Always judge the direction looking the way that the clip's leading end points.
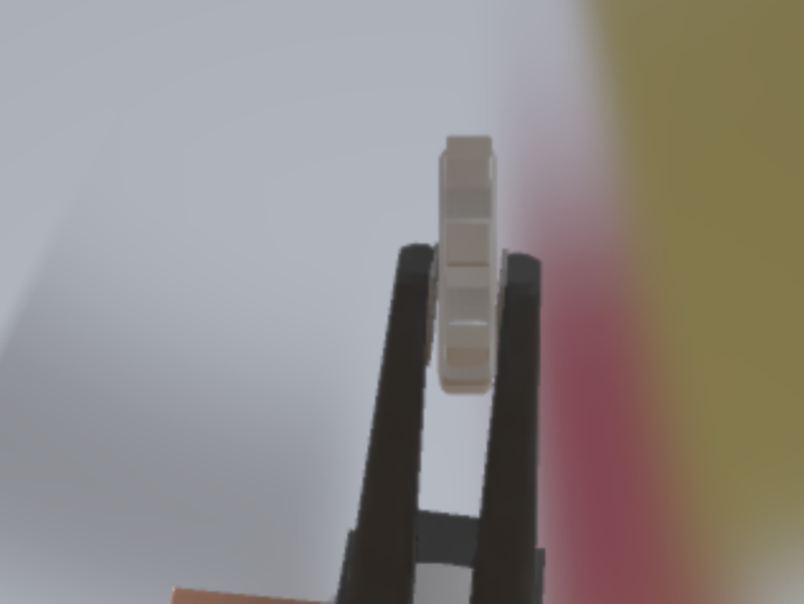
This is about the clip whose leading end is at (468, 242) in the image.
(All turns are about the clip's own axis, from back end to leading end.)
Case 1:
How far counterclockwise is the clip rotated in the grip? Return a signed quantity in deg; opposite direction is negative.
-5.5
